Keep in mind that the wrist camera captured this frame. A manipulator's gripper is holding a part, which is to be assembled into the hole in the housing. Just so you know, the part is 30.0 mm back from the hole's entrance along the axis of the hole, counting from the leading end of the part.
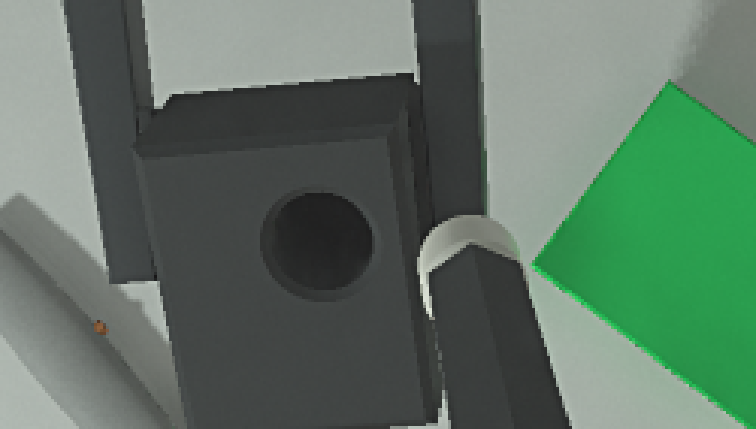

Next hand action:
Tilt the part's back end 6 degrees left and 4 degrees away from the camera, pivoting on its leading end. Move the part 16.8 mm left and 14.1 mm away from the camera. Then push it straight in.

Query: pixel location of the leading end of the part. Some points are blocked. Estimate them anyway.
[469, 261]

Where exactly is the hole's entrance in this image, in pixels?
[321, 245]

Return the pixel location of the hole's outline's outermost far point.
[309, 291]

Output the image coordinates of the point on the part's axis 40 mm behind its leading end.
[500, 396]

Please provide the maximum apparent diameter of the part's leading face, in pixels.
83 px

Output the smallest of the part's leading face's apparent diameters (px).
79 px

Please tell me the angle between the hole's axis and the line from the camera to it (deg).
21 degrees

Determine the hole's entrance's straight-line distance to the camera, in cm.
23.4 cm

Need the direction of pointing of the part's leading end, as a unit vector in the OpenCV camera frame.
[-0.11, -0.39, 0.91]

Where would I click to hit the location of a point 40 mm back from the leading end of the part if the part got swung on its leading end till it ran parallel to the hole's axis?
[445, 415]

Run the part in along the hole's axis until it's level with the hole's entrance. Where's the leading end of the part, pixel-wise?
[482, 177]
